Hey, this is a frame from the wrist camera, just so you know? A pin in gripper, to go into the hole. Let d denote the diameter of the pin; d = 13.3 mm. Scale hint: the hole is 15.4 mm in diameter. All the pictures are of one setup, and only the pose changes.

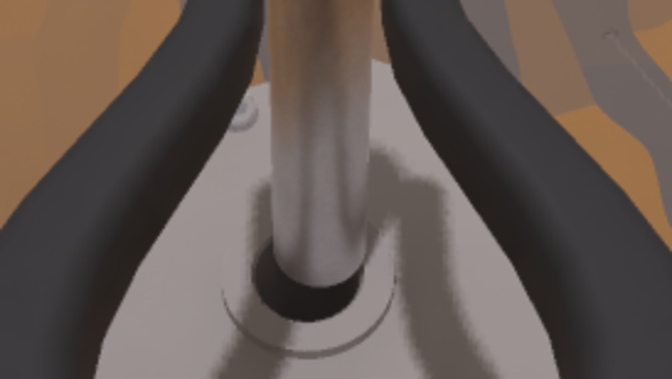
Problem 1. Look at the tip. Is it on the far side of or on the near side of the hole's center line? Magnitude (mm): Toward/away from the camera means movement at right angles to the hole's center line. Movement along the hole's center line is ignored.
Far side, 2.0 mm
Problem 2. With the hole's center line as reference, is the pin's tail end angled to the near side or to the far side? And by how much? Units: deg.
Near side, 1°
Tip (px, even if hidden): (319, 252)
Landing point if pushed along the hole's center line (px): (319, 259)

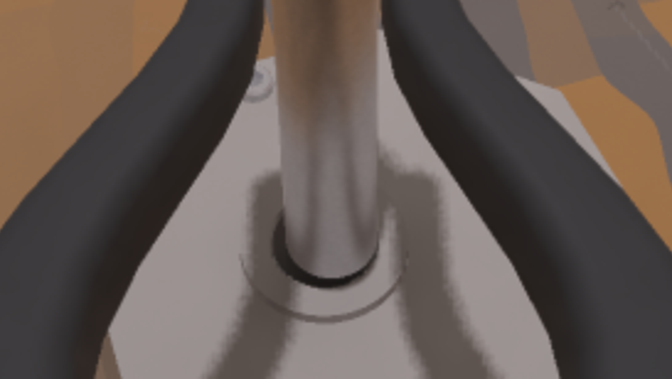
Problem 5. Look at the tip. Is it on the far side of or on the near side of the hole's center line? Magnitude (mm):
Near side, 2.4 mm
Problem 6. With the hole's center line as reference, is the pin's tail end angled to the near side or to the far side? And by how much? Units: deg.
Near side, 1°
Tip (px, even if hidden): (331, 242)
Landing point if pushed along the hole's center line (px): (331, 253)

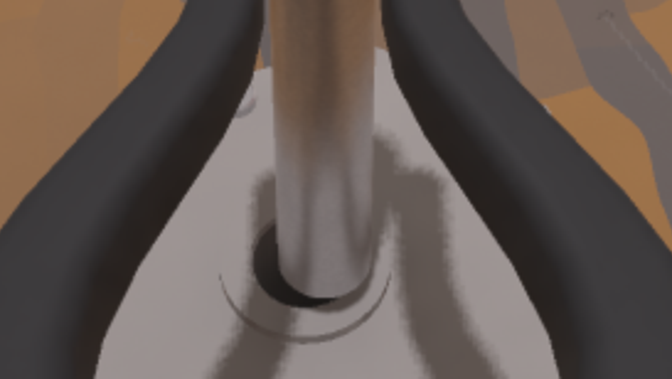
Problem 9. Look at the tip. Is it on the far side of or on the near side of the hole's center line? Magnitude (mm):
Near side, 3.2 mm
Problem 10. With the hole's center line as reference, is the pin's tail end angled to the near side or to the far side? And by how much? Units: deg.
Far side, 2°
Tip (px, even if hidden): (324, 264)
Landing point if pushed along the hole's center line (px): (324, 276)

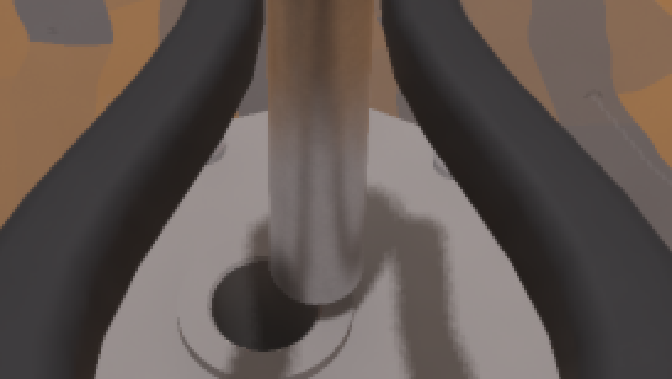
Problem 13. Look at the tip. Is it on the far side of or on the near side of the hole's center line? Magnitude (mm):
Far side, 2.8 mm
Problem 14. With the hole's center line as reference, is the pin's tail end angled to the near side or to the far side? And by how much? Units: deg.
Near side, 3°
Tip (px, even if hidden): (316, 270)
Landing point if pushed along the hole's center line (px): (316, 285)

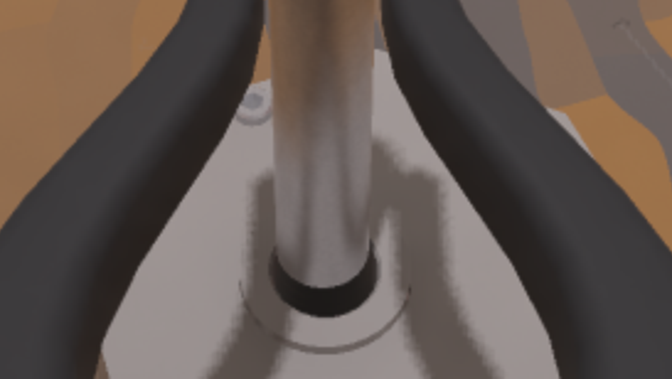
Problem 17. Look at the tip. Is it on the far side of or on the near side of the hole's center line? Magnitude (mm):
Far side, 0.8 mm
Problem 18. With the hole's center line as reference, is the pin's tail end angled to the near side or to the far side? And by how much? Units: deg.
0°
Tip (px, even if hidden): (322, 252)
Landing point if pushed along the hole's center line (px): (322, 262)

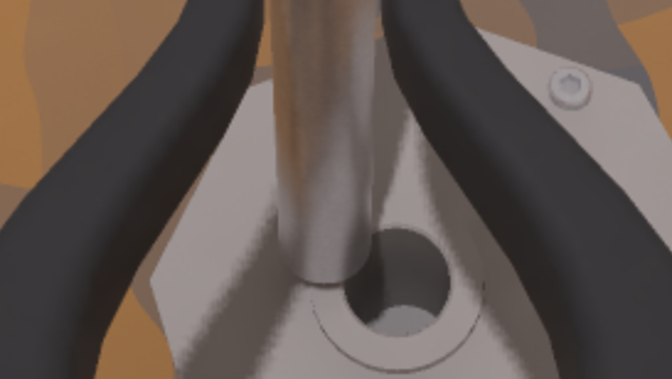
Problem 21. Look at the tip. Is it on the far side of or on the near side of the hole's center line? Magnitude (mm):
Far side, 5.4 mm
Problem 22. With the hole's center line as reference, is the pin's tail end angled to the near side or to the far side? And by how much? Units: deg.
Far side, 13°
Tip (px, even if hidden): (325, 248)
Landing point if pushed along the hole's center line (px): (325, 252)

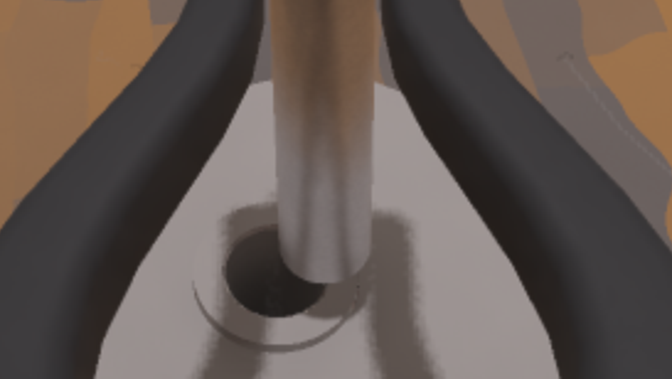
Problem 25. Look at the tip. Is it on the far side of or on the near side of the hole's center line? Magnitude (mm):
Near side, 2.8 mm
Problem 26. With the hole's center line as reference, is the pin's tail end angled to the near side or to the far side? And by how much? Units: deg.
Near side, 2°
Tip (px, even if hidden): (325, 248)
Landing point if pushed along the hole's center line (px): (321, 290)

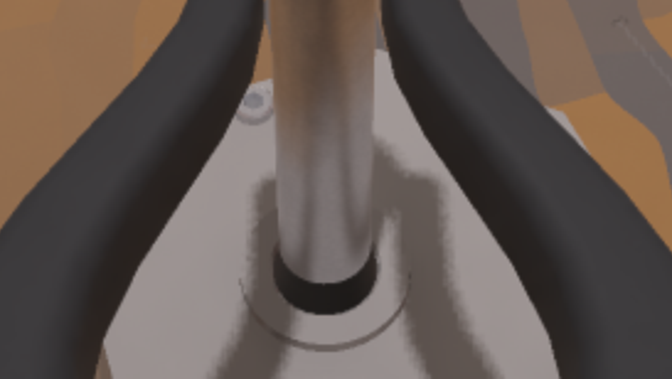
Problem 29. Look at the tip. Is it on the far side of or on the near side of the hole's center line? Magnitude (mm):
0.0 mm
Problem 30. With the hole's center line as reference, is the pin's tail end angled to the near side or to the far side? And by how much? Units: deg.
0°
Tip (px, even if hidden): (325, 248)
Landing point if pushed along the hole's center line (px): (325, 265)
